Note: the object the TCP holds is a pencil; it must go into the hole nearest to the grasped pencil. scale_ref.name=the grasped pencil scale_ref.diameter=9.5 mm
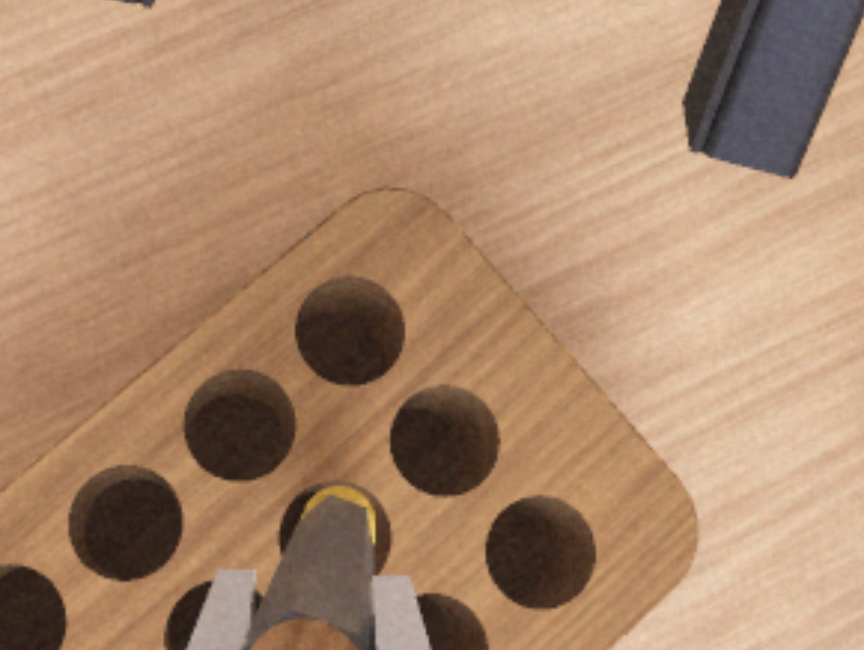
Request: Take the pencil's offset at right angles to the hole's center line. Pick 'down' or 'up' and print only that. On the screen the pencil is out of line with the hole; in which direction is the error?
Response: up
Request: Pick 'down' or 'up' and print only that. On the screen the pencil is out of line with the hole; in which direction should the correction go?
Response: down
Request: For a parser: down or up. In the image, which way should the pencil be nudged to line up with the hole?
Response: down
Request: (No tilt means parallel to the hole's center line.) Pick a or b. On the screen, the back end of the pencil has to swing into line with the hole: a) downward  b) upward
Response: b
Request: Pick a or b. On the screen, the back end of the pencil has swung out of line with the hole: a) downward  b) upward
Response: a
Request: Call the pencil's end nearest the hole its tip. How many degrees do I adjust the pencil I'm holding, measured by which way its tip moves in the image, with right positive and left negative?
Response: -5.4°
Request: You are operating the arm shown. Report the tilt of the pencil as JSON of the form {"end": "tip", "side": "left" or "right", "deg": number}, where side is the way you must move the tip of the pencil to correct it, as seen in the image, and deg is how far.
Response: {"end": "tip", "side": "left", "deg": 5.4}
